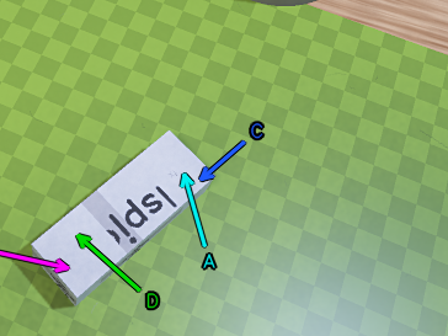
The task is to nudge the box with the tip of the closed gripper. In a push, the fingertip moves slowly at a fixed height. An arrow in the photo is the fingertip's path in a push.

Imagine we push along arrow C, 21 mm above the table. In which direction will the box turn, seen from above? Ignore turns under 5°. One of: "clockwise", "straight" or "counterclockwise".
straight
